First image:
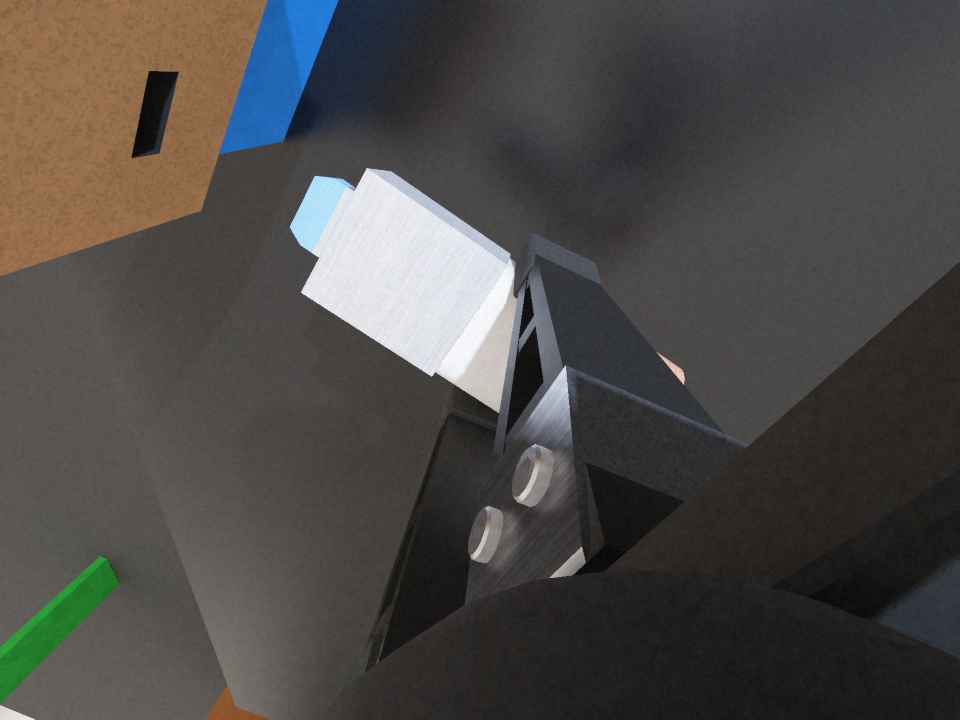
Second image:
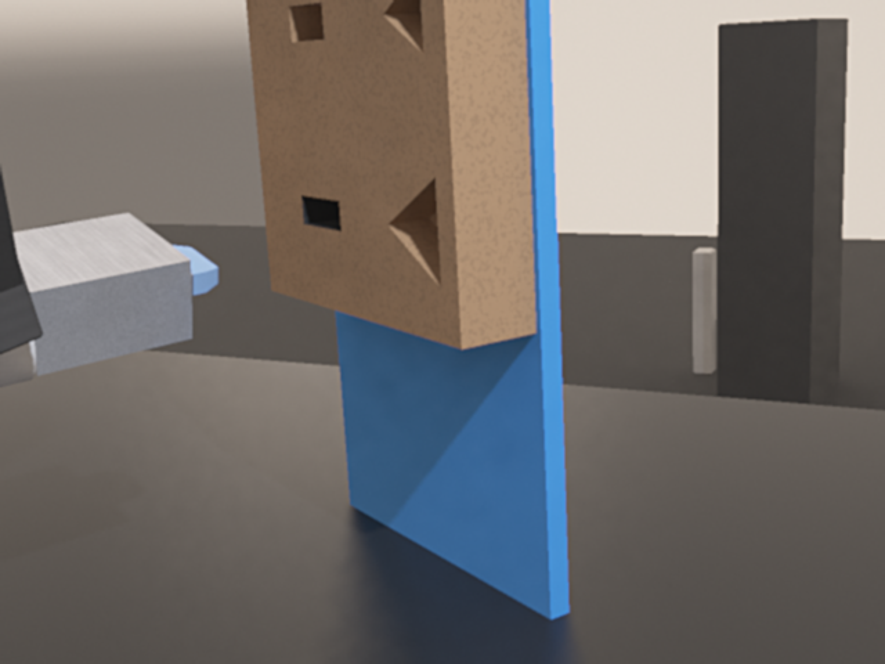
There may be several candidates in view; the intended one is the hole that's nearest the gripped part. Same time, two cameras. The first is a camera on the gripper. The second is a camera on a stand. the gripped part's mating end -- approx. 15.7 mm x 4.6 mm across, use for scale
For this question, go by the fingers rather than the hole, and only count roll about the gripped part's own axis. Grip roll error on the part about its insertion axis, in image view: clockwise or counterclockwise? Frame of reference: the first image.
clockwise

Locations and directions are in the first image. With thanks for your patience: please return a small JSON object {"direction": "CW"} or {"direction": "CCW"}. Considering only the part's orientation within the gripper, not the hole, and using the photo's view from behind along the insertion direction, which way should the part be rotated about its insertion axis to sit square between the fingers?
{"direction": "CCW"}

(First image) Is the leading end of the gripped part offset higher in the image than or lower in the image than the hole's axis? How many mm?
Higher, 4.8 mm

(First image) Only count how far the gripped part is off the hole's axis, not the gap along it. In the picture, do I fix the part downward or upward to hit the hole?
Fix it downward in the picture.
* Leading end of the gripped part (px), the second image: (204,265)
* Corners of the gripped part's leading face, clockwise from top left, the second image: (191,247), (218,267), (218,283), (191,262)
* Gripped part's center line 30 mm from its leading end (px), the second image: (65,293)
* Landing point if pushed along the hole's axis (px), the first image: (186,109)

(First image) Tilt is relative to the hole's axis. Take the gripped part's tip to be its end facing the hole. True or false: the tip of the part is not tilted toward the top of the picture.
True

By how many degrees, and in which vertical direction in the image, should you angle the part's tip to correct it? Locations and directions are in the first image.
4° up
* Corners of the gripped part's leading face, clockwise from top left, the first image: (315,175), (322,176), (297,225), (289,227)
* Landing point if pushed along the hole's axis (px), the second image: (325,246)
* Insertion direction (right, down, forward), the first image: [-0.79, -0.61, -0.12]
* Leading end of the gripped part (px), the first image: (305,201)
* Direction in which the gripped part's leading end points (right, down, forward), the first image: [-0.83, -0.55, -0.12]

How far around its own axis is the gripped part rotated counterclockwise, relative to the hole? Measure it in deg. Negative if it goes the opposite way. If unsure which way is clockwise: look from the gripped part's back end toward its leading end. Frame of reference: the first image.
-15

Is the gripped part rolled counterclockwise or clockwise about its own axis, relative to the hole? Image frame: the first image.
Clockwise
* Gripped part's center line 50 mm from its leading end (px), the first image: (504,334)
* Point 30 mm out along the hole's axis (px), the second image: (194,230)
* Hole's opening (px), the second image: (321,213)
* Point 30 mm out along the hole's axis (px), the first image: (287,217)

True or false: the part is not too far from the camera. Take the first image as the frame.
False
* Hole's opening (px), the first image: (154,115)
